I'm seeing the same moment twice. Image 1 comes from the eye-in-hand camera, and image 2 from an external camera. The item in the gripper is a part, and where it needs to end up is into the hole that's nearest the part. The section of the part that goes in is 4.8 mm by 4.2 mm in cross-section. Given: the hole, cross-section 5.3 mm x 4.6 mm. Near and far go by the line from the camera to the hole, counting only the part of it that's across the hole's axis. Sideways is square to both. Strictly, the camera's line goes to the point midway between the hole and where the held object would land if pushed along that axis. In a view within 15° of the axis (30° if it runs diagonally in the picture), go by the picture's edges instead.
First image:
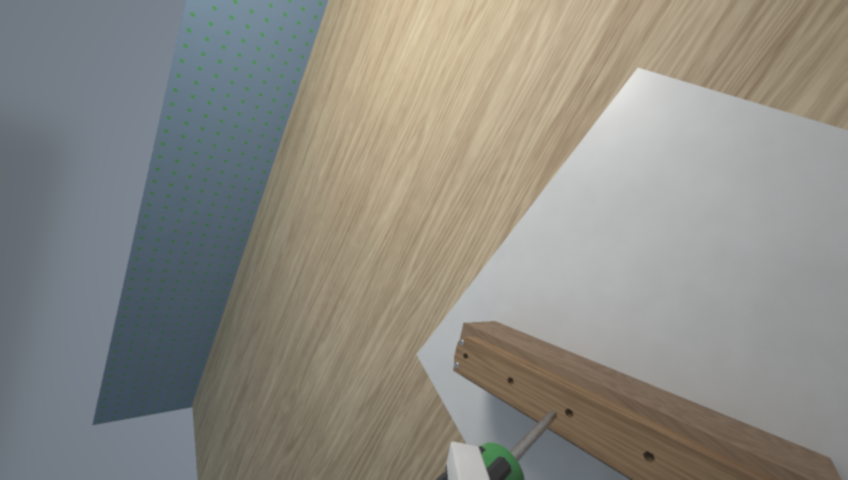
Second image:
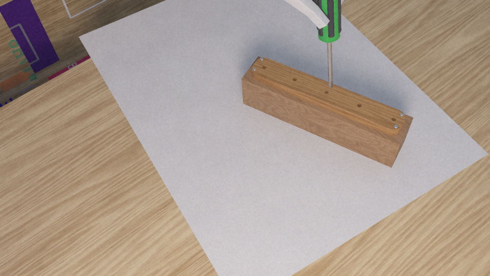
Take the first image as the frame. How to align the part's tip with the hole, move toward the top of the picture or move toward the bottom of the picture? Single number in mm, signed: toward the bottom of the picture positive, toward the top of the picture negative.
3.3

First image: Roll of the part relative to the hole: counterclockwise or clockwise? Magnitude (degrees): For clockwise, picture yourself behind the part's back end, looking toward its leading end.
Hard to tell from this view: probably between 6 degrees clockwise and 27 degrees counterclockwise. I'd look again from closer, or from another side.

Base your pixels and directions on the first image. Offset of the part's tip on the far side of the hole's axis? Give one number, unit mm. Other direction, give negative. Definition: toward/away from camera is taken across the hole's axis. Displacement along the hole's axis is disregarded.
2.8

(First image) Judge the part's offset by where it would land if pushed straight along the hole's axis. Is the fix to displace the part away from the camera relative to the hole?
No

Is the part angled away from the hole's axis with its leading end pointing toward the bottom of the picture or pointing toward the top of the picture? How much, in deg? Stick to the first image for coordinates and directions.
up, 7 degrees

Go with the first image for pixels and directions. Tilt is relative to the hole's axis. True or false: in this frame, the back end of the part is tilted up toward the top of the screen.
False

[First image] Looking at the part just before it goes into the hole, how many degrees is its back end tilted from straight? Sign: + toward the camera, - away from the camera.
+4°

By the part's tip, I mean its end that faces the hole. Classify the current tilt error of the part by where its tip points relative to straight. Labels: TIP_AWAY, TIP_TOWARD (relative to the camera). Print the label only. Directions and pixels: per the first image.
TIP_AWAY
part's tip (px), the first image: [553, 414]
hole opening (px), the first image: [569, 413]
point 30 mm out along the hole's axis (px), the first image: [546, 426]
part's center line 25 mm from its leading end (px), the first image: [538, 429]
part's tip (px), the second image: [330, 86]
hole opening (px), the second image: [326, 92]
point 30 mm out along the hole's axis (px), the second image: [328, 74]
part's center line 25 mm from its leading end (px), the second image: [330, 70]
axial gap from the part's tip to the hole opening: 11.8 mm
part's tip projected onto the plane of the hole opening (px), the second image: [329, 93]
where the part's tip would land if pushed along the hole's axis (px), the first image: [561, 409]

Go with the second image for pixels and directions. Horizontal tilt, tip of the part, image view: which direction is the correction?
Left

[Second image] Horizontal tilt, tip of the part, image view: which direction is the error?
Right
